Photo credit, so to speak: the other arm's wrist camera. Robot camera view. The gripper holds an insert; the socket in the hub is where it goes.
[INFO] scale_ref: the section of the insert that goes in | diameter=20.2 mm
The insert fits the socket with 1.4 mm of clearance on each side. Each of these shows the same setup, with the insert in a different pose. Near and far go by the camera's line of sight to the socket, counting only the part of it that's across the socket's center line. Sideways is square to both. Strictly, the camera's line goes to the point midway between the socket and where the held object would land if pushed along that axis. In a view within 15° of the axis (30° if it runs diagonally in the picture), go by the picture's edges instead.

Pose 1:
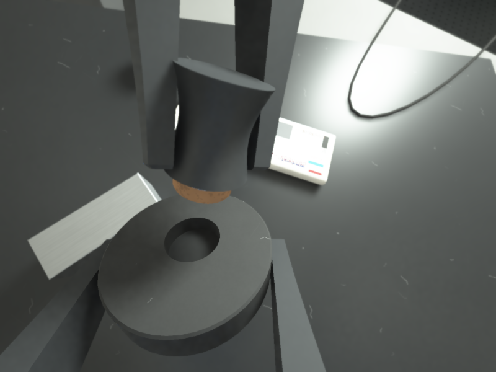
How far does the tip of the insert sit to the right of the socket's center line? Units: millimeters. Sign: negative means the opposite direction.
+7.5
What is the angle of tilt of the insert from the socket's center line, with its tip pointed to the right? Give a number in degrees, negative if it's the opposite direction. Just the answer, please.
-18
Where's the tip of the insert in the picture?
(202, 186)
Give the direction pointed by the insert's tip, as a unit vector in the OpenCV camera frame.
[-0.27, 0.83, 0.48]
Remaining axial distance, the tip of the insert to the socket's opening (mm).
27.2 mm

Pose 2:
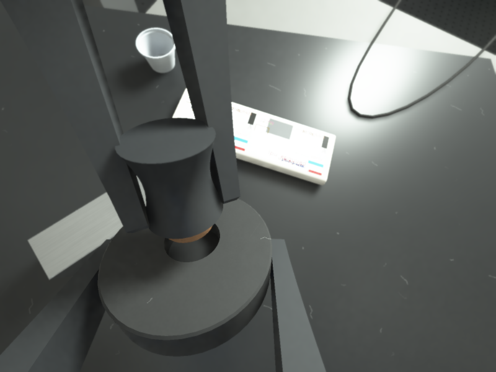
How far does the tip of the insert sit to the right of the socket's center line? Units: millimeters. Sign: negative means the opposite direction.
0.0
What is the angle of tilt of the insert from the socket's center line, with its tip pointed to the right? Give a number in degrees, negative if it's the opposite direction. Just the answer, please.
0
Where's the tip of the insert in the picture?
(188, 222)
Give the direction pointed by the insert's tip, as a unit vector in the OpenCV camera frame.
[0.00, 0.79, 0.62]
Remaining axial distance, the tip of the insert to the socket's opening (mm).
9.3 mm

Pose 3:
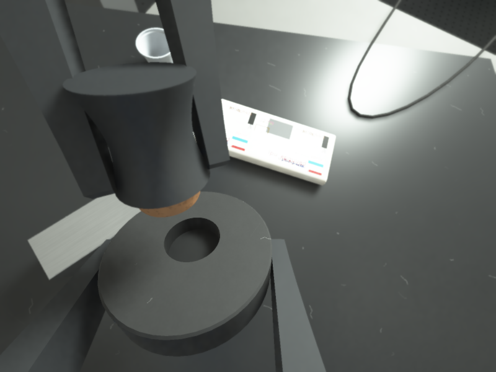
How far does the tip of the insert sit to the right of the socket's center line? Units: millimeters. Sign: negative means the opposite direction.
-3.9
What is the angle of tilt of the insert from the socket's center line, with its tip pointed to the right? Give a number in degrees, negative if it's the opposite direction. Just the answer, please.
0
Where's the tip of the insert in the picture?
(169, 196)
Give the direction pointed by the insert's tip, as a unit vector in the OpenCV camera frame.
[0.00, 0.79, 0.62]
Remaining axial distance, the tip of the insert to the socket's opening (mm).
27.5 mm

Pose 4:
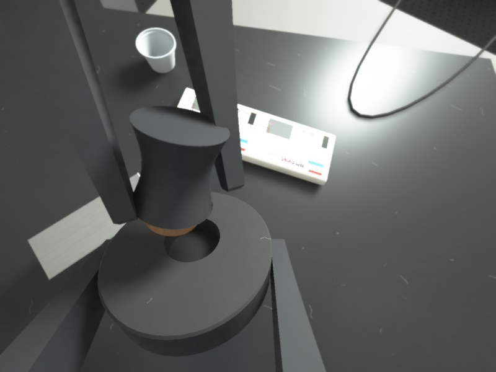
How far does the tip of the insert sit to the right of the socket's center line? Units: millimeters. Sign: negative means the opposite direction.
-5.3
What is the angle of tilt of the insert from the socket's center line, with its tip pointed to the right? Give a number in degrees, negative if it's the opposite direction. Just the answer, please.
-16
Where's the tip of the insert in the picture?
(172, 217)
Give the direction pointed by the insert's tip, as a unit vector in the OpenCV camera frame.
[-0.26, 0.82, 0.51]
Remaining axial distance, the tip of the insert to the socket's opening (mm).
13.8 mm

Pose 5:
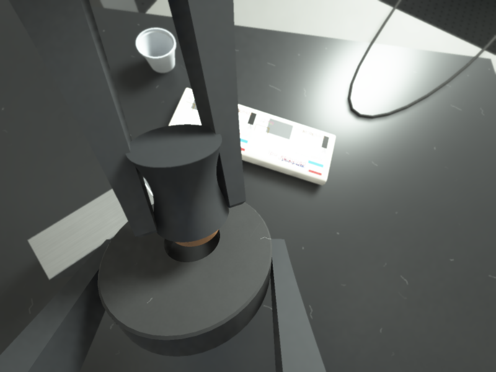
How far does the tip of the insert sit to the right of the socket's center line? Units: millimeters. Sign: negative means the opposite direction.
+2.0
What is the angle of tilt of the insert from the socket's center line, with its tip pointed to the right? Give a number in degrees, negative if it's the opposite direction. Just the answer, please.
0
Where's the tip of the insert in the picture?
(195, 227)
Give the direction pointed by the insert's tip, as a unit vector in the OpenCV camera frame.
[0.01, 0.81, 0.59]
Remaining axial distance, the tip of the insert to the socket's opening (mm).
6.9 mm
